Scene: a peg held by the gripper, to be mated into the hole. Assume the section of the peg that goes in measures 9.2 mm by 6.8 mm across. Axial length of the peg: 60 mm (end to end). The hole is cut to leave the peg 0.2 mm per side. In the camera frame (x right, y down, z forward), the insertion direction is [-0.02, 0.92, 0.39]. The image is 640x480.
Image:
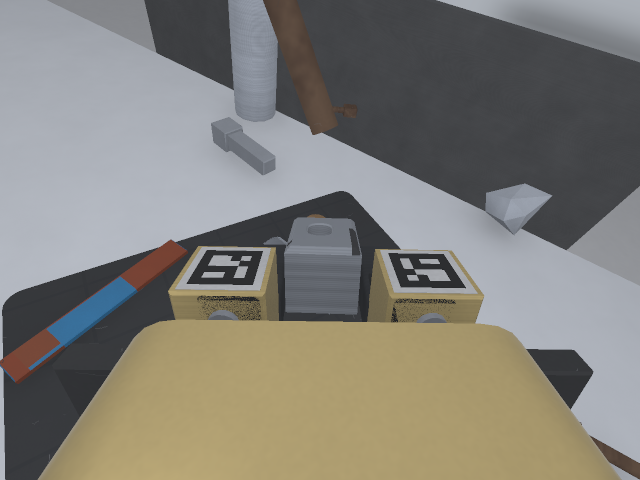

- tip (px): (325, 129)
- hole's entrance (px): (319, 228)
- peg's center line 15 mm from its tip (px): (302, 65)
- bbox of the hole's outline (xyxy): [307, 223, 332, 234]
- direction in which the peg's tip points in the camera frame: [0.35, 0.85, 0.38]
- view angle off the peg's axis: 85 deg
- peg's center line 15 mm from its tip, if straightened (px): (327, 61)
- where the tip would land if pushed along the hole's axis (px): (322, 236)

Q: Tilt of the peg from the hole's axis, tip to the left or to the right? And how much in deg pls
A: 22 deg right

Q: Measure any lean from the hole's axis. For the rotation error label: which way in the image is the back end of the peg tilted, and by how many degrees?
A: Left, 22°

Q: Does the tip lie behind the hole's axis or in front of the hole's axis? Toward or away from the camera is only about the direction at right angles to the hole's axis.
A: in front

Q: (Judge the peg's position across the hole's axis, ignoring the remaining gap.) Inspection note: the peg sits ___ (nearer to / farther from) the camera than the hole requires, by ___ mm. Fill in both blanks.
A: Nearer to, 6 mm
